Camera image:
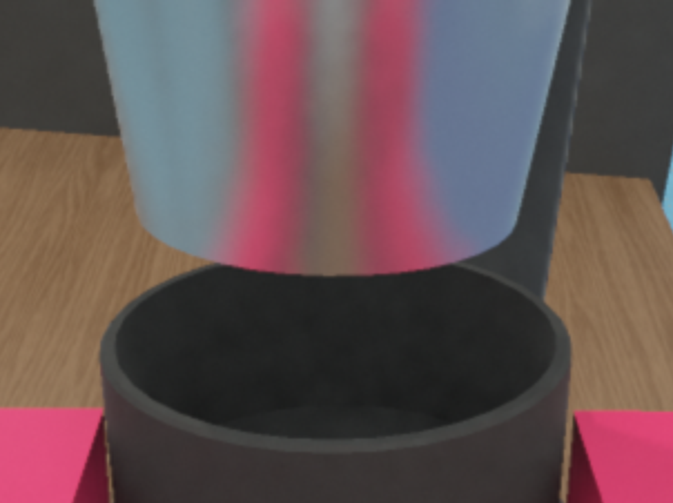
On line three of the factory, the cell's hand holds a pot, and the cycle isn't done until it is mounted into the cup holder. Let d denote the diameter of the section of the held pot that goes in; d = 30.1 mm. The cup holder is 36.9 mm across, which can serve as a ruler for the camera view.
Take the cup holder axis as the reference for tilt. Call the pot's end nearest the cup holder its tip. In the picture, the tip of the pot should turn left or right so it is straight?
right
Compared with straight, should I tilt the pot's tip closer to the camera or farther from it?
Farther from the camera.
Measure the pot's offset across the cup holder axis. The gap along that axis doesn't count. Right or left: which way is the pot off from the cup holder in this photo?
It's off to the left.
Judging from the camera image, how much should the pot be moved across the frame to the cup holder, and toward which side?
0.6 mm toward the right
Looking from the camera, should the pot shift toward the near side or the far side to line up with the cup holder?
Far side
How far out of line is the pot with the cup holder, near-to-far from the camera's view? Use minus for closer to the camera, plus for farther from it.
-0.9 mm
